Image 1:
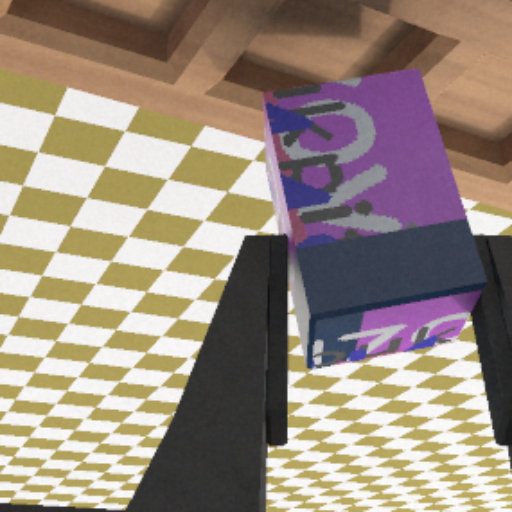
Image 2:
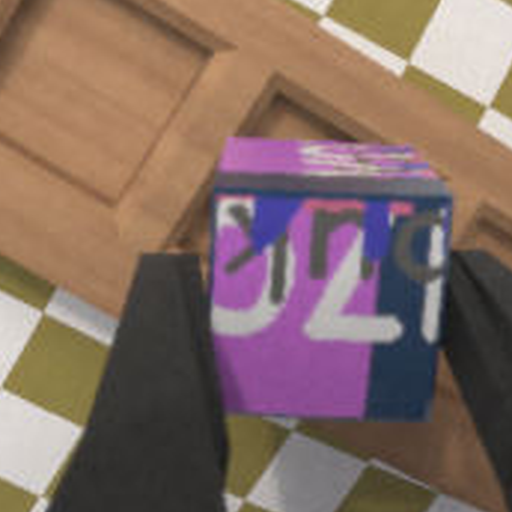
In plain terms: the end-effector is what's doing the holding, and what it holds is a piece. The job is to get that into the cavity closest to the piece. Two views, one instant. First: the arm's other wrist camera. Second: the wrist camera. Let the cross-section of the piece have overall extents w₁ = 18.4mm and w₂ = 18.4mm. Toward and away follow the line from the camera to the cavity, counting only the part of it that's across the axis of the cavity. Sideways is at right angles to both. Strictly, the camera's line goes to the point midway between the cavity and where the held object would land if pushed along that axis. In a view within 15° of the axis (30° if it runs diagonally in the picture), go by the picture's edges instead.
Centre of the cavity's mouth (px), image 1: [328, 68]
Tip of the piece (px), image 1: [336, 119]
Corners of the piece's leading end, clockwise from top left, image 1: [266, 91], [412, 68], [396, 142], [269, 164]
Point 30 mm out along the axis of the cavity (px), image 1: [347, 283]
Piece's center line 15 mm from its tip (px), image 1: [364, 227]
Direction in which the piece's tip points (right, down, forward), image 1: [-0.19, -0.85, 0.49]
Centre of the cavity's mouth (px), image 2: [306, 220]
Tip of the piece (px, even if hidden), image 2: [313, 230]
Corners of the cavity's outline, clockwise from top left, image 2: [279, 93], [432, 187], [329, 338], [176, 252]
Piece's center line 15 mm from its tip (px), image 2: [319, 268]
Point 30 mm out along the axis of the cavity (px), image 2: [367, 325]
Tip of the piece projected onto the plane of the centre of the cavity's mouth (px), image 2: [302, 210]
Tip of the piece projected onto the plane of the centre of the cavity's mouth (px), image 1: [332, 73]
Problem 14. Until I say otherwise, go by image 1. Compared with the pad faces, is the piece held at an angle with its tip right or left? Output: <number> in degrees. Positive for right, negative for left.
-11
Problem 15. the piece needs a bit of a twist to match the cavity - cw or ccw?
cw
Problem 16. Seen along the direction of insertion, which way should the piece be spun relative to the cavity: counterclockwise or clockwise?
It should be spun clockwise.
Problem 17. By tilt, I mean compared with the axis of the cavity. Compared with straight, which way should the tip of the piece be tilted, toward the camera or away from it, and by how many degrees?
Away from the camera, 5°
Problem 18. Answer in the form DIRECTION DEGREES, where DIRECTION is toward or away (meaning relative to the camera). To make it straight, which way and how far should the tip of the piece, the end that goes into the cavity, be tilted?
away 5
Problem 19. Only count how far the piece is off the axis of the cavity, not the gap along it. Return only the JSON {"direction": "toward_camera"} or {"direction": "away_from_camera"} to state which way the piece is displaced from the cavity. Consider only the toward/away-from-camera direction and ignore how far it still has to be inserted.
{"direction": "away_from_camera"}
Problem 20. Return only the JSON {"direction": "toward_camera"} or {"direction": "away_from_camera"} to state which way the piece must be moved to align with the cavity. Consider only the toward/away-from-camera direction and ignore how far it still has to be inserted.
{"direction": "toward_camera"}
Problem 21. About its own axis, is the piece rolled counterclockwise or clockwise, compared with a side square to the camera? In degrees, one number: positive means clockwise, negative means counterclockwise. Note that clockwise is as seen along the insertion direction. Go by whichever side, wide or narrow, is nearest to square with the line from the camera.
10
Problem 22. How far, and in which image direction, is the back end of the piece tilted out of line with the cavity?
8° to the right
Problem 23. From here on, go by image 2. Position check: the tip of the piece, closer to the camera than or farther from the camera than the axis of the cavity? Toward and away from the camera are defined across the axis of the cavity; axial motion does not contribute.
Closer
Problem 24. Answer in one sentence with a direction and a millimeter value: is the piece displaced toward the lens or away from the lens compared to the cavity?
It is displaced 1.2 mm toward the lens.
